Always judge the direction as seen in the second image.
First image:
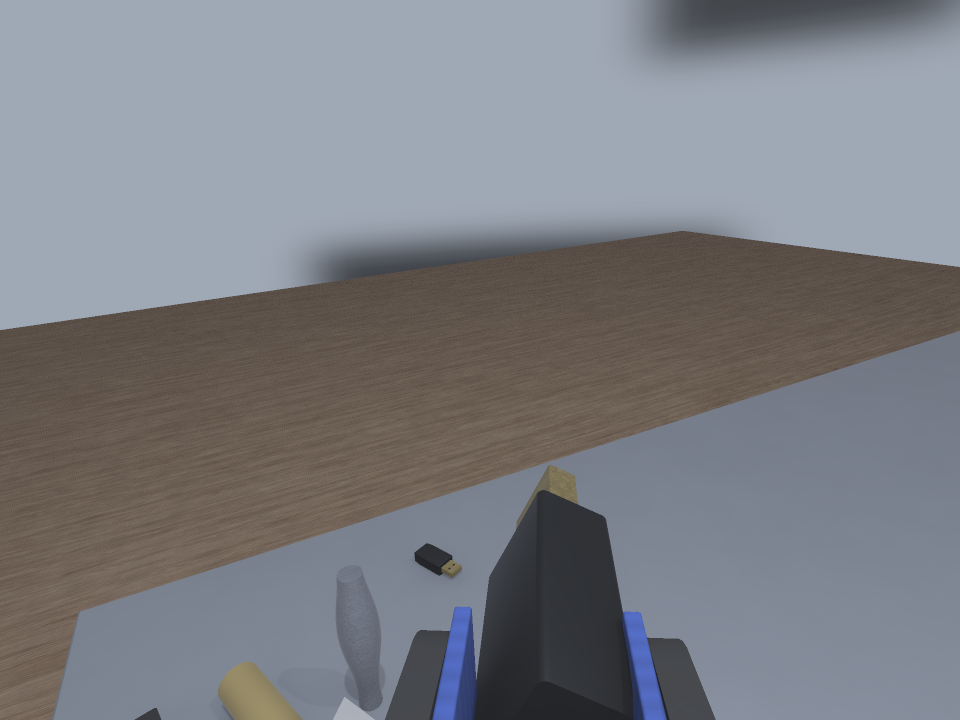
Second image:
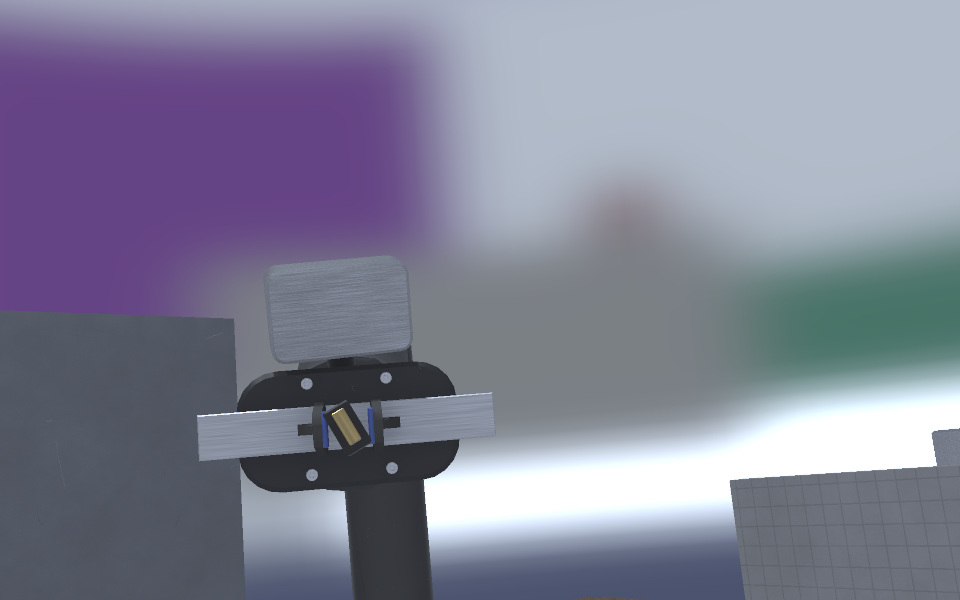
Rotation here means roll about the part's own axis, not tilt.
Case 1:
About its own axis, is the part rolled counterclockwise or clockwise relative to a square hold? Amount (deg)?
counterclockwise, 27°
